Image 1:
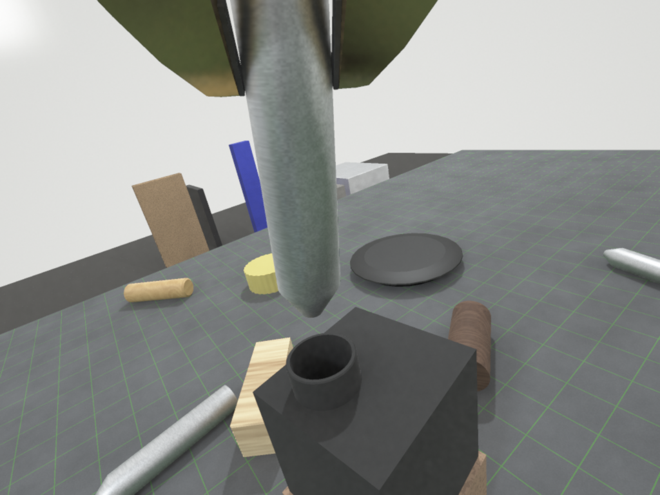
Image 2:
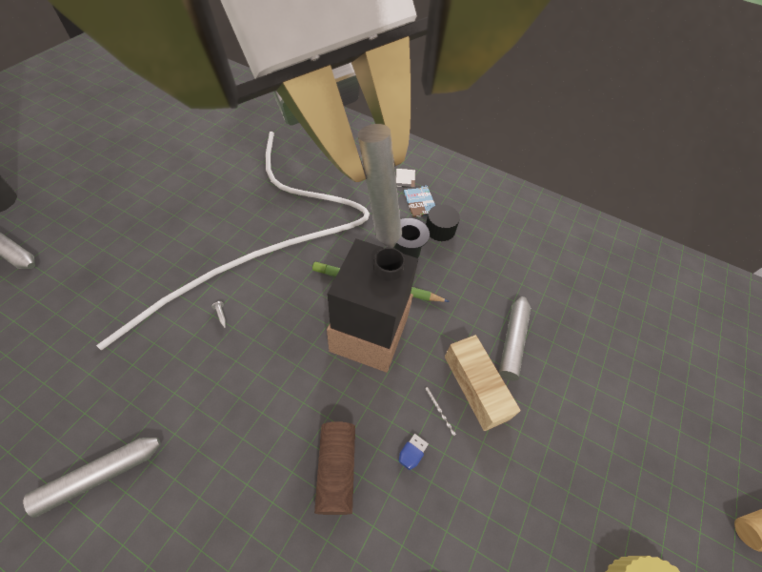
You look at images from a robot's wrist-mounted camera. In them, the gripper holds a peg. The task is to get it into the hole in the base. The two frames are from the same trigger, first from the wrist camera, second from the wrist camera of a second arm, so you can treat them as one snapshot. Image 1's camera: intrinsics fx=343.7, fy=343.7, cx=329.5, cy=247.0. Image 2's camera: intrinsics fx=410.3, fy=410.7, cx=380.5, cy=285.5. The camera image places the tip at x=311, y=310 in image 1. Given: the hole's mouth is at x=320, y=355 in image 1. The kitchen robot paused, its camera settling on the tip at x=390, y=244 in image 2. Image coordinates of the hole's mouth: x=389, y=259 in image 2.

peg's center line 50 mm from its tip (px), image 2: x=382, y=190
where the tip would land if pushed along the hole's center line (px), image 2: x=388, y=259
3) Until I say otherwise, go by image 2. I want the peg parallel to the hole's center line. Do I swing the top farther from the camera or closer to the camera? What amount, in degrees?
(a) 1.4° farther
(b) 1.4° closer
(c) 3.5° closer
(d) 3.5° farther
c
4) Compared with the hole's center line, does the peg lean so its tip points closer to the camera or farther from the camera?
closer
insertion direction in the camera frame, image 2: [-0.06, 0.55, 0.83]
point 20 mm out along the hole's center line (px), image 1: x=308, y=305
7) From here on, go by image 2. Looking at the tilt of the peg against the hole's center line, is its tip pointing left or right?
right
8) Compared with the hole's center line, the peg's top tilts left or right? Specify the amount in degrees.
left, 10.9°
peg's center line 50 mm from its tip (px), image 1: x=295, y=150
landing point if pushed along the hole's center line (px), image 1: x=323, y=355
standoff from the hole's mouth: 18.3 mm
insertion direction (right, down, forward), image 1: [0.18, 0.90, 0.40]
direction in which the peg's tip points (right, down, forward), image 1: [0.05, 0.84, 0.53]
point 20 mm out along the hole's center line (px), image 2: x=391, y=242
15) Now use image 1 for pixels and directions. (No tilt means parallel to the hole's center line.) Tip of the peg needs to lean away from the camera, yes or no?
No
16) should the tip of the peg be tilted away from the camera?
no
